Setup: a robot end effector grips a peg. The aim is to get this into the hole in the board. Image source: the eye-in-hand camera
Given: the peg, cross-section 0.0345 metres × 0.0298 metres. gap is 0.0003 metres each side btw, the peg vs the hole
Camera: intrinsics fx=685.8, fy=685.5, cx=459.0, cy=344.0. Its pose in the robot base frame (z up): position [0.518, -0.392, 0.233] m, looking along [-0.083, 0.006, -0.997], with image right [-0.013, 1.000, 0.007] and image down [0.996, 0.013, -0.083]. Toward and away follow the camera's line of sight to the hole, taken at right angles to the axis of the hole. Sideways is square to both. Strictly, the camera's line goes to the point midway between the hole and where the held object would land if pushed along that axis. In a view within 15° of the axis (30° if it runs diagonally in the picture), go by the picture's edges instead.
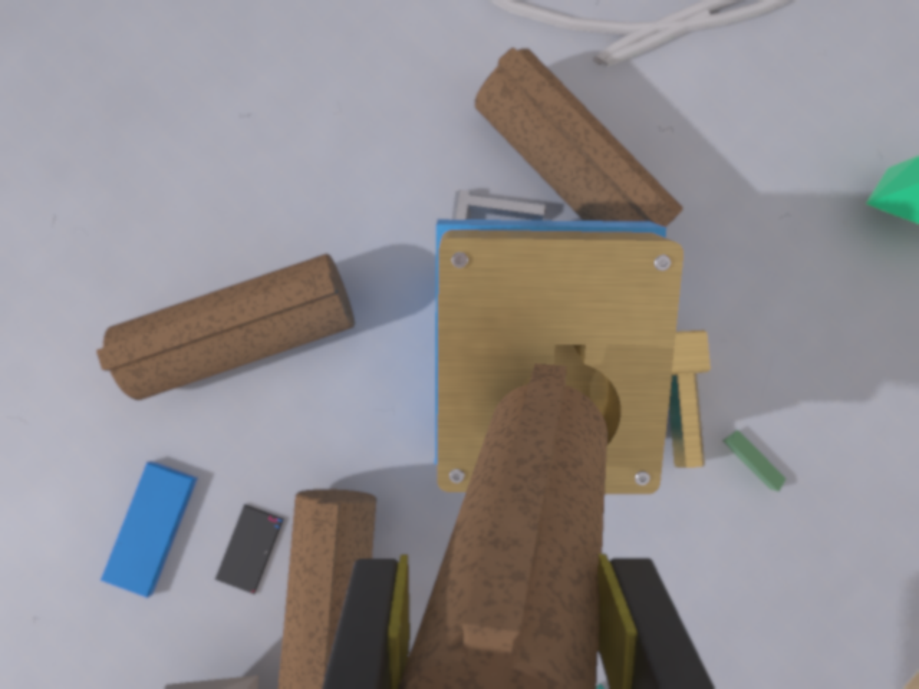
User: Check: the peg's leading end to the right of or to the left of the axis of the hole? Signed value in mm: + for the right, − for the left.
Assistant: -6.1

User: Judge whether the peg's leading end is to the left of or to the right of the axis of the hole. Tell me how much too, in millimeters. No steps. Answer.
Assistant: left, 6.1 mm

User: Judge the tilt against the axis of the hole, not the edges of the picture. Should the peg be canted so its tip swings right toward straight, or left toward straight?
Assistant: Left

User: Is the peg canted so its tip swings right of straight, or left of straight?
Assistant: Right

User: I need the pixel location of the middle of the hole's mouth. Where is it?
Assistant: (566, 414)

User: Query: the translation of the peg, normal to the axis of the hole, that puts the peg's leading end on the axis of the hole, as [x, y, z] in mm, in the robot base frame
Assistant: [0.0, 6.6, 0.0]

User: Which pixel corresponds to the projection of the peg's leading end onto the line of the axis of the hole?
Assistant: (573, 432)

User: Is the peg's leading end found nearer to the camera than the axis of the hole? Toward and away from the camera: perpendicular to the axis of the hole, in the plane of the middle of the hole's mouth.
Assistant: yes

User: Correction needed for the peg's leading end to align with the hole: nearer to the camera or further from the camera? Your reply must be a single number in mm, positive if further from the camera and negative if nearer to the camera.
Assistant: 2.5

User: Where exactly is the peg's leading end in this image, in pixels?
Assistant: (548, 432)

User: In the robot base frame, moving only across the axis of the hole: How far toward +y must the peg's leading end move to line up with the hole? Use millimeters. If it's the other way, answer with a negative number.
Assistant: 6.6

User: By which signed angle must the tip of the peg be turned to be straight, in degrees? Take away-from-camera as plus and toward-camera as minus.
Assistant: +3.6°

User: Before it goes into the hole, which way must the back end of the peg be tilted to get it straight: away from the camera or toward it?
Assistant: The back end must be tilted 3.6° toward the camera.

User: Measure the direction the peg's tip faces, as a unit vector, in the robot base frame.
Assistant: [-0.47, 0.21, -0.85]

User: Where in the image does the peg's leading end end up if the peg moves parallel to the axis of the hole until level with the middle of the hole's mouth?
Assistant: (542, 414)

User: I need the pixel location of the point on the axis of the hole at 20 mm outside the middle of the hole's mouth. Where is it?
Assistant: (578, 443)

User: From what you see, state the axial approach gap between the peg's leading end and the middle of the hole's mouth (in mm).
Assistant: 12.9 mm

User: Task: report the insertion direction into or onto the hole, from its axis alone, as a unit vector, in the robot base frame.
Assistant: [-0.34, 0.00, -0.94]

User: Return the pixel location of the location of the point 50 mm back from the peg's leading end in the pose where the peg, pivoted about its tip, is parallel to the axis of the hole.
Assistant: (582, 536)
